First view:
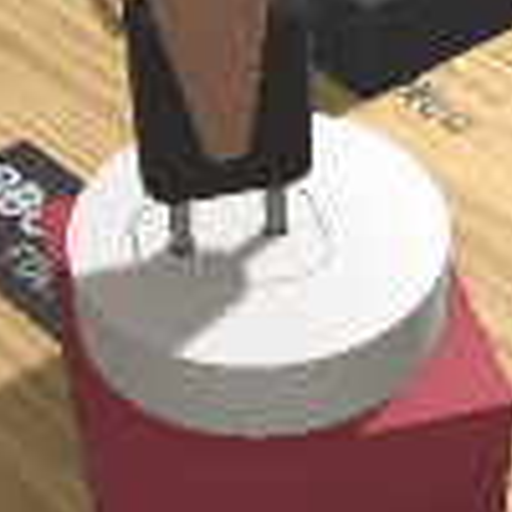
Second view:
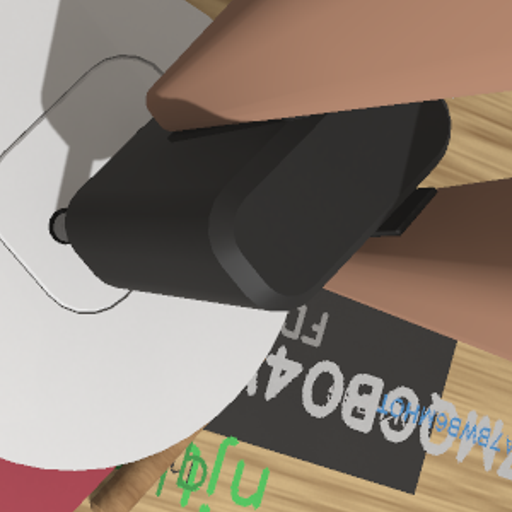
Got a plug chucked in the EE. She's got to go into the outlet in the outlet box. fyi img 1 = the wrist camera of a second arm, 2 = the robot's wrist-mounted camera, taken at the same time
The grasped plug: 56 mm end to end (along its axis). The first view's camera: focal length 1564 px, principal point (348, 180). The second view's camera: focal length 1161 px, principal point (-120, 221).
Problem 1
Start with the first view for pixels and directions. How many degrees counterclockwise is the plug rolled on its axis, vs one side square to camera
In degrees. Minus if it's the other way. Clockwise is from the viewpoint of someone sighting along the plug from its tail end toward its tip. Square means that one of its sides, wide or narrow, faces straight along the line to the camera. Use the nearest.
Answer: 10

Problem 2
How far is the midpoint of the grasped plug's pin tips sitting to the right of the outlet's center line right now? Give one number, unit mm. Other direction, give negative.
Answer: 0.1

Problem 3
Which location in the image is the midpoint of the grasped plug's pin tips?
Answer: (229, 236)

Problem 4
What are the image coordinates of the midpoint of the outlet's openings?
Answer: (229, 237)

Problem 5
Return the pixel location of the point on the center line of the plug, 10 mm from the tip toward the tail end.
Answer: (227, 198)

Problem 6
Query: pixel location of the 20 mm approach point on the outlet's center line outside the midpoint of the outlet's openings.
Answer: (224, 159)

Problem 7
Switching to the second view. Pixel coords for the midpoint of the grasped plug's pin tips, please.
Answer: (108, 184)

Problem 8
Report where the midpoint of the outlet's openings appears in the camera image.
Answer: (108, 184)

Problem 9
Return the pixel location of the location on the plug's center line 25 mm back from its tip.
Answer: (192, 181)

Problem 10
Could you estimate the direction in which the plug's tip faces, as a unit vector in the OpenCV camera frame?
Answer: [-0.26, -0.01, 0.97]

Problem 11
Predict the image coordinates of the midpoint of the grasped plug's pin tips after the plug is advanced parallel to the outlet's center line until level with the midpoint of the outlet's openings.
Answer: (107, 184)

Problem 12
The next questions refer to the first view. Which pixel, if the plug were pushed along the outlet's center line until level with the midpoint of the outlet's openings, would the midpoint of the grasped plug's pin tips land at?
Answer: (229, 236)
